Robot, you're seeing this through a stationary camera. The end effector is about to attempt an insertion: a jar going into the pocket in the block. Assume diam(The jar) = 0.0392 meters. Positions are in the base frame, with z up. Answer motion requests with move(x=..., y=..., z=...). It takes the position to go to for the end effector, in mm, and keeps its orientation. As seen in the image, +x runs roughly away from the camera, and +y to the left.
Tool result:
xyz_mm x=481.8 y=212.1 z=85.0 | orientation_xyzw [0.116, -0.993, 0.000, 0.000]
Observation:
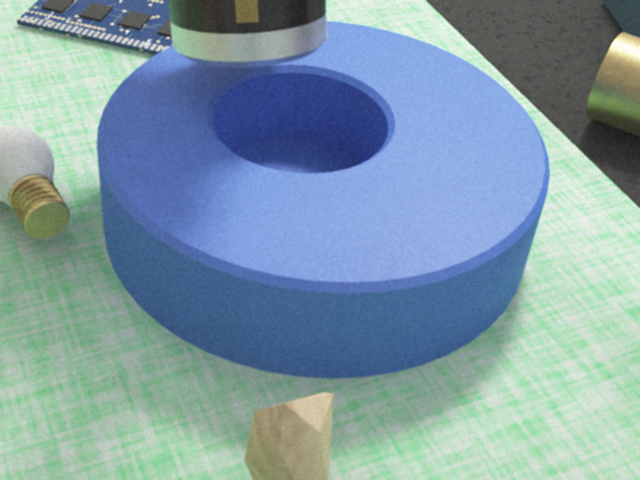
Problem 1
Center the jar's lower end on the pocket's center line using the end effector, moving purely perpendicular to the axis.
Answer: move(x=468.3, y=200.0, z=85.0)
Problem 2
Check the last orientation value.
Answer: [0.116, -0.993, 0.000, 0.000]
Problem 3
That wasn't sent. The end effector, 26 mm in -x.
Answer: move(x=455.8, y=212.1, z=85.0)
